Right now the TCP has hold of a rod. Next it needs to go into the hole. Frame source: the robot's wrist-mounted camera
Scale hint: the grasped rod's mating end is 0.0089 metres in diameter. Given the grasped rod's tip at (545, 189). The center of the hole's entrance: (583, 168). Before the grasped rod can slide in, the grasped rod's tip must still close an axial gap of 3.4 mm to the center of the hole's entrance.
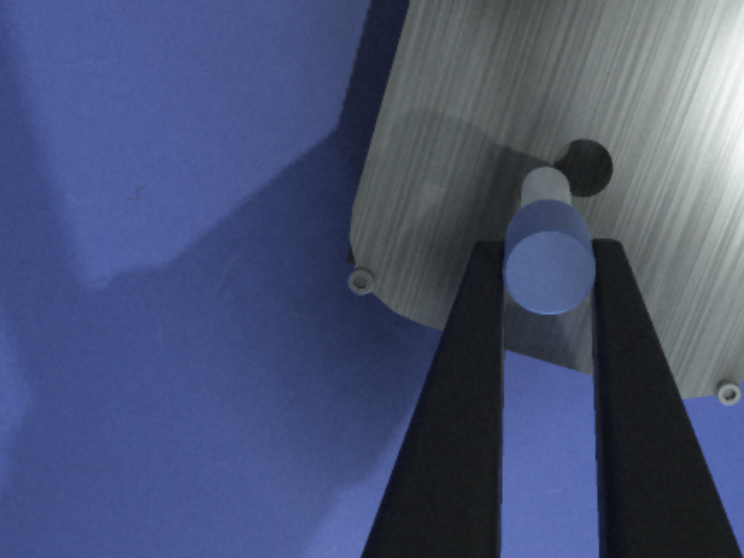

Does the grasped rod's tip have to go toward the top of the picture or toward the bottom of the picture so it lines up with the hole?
Up
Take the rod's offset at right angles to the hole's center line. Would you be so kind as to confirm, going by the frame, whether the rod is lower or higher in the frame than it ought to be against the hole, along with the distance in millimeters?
Lower, 3 mm
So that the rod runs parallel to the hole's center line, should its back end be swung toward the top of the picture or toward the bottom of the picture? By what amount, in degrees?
0 deg
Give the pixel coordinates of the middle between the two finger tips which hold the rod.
(547, 249)
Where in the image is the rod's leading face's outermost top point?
(545, 169)
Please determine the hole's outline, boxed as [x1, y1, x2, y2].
[553, 139, 613, 197]
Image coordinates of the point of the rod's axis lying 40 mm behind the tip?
(548, 259)
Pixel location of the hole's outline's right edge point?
(613, 168)
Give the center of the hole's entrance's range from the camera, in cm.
17.0 cm
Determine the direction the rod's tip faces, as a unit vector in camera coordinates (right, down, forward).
[0.00, -0.30, 0.96]
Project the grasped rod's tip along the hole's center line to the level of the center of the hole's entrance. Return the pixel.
(545, 184)
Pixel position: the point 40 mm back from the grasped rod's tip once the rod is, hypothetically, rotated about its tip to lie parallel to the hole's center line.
(548, 259)
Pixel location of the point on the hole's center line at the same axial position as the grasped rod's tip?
(584, 172)
